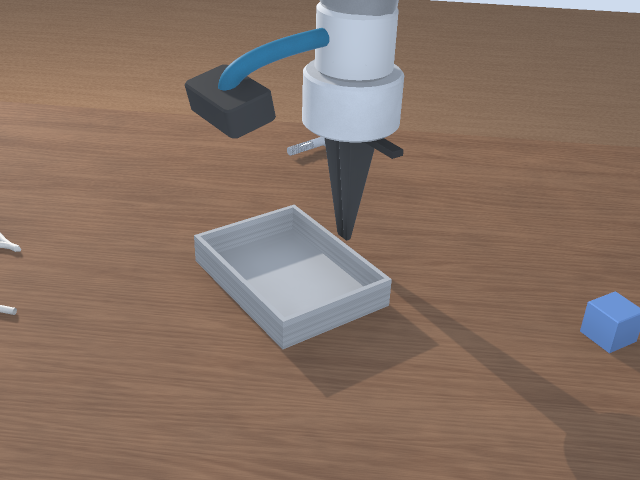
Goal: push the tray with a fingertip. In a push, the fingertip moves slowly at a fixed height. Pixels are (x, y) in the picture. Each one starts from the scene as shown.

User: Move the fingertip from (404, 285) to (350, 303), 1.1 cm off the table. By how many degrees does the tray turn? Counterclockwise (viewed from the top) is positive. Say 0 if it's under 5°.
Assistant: -19

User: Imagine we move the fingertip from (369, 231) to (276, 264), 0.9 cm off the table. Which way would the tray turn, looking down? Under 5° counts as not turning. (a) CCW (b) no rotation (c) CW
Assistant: a
